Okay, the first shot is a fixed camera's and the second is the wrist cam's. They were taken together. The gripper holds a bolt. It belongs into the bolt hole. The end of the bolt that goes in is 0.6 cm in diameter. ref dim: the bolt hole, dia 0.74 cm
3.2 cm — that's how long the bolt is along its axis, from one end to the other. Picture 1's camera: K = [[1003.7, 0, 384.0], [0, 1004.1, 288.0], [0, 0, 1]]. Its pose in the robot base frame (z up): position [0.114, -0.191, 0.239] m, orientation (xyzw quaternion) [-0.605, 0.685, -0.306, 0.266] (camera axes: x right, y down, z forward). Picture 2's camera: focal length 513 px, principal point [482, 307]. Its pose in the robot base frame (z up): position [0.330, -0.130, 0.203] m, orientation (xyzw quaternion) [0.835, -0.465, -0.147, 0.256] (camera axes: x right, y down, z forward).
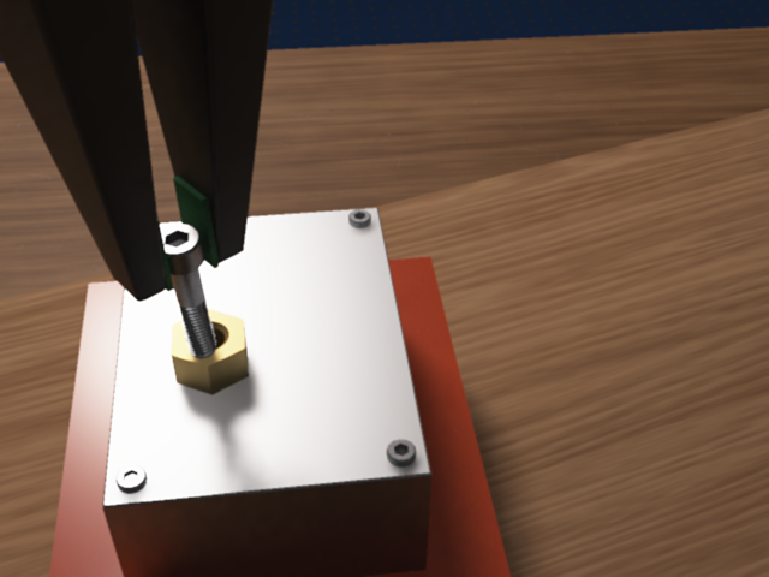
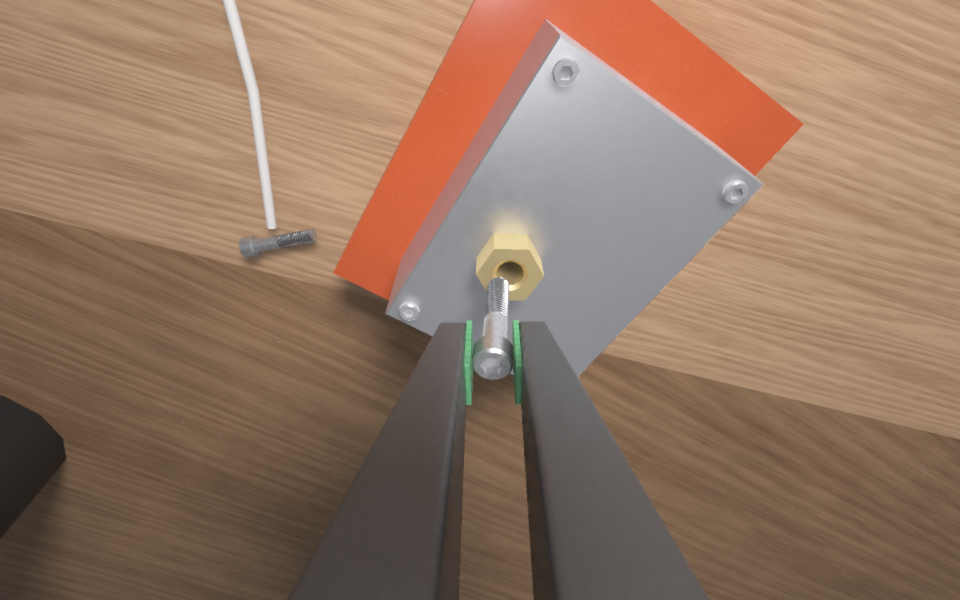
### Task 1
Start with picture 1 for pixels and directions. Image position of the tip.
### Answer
[203, 348]

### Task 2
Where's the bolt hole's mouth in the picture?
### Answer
[207, 336]

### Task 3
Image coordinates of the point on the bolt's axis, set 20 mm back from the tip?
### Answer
[187, 283]

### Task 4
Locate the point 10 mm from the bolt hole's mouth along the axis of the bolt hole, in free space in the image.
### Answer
[202, 302]

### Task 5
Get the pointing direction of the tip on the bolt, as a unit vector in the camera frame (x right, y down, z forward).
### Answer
[0.03, 0.70, 0.71]

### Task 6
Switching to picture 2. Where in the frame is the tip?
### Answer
[498, 285]

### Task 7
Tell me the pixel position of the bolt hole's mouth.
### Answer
[510, 275]

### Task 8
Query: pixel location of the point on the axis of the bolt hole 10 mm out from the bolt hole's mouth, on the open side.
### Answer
[511, 295]

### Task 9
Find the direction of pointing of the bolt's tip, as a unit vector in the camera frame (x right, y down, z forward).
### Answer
[0.07, -0.58, 0.81]

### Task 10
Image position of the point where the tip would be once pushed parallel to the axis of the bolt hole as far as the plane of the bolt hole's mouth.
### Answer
[498, 285]

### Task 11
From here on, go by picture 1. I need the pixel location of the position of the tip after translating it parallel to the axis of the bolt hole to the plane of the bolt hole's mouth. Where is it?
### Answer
[203, 350]

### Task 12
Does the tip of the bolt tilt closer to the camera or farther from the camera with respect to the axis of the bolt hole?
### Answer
farther

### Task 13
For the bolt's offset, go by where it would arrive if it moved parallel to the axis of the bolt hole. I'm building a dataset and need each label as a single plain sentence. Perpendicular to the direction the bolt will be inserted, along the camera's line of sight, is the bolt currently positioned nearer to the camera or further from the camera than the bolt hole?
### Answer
It is positioned nearer to the camera.

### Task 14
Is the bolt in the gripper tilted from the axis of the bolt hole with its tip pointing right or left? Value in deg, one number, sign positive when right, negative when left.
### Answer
3

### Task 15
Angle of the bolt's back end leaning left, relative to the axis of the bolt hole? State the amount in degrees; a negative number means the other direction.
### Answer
3

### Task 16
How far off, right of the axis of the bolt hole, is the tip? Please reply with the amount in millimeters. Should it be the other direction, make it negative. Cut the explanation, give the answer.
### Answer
-1.4

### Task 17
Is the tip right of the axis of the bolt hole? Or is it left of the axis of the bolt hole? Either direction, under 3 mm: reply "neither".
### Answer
neither
